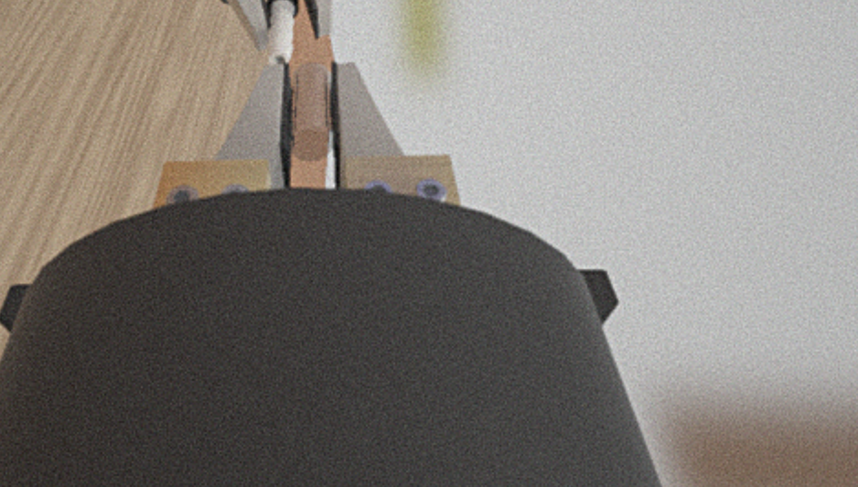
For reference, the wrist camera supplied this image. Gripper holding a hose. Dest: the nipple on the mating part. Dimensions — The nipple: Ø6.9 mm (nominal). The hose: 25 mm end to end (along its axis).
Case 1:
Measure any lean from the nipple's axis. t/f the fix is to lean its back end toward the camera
false
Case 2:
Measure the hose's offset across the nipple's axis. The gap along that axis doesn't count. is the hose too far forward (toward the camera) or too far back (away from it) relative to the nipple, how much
too far forward, 4.7 mm
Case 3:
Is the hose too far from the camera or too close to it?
Too close to the camera, by 4.7 mm.
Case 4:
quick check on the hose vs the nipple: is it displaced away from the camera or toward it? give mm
toward the camera, 4.7 mm
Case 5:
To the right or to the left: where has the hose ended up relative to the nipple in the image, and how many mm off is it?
To the right, 8.5 mm
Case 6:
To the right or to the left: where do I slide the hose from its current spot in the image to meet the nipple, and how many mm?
To the left, 8.5 mm
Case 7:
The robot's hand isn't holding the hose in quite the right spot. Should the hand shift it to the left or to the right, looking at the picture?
It should shift it to the left.
